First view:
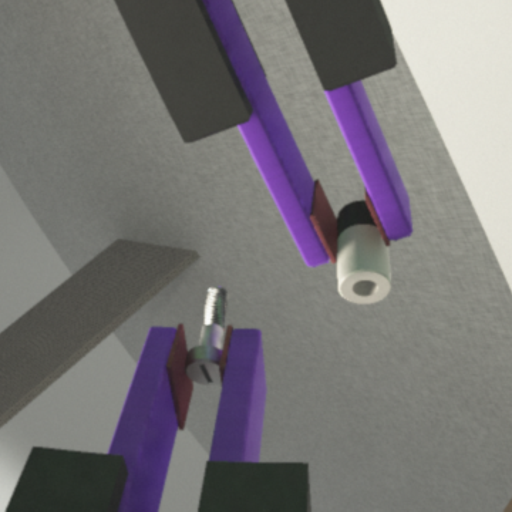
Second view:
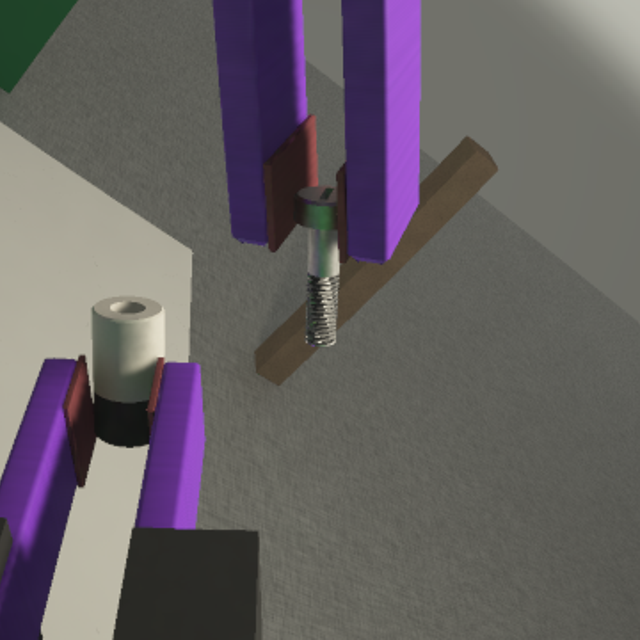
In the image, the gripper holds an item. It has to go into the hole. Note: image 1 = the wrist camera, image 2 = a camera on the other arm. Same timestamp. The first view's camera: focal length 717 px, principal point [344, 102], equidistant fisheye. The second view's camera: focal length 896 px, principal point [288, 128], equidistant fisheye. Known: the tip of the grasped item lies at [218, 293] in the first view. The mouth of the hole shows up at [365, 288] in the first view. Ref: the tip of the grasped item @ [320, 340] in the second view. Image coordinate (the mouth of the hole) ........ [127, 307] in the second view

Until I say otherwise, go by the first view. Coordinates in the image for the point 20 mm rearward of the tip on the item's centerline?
[208, 359]
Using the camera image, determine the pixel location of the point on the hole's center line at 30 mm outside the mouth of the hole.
[370, 397]
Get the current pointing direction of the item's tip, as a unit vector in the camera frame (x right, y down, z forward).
[-0.02, -0.52, 0.86]
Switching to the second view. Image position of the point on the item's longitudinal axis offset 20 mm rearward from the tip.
[325, 219]
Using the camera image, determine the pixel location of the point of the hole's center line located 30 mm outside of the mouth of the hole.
[129, 133]
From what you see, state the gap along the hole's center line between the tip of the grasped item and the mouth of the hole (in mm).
0.7 mm
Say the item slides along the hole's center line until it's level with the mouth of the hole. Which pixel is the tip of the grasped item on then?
[320, 345]
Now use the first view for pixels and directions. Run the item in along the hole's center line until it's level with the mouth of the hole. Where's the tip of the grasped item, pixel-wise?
[218, 290]
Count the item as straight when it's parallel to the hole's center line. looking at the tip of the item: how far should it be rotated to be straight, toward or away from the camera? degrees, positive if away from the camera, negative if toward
-4°
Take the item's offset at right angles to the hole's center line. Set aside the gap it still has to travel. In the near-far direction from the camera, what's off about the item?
It's too far from the camera.
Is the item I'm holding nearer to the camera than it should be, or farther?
It's farther than it should be.
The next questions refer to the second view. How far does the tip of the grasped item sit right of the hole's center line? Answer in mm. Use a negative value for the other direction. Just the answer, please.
31.4
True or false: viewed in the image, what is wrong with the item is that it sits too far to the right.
True
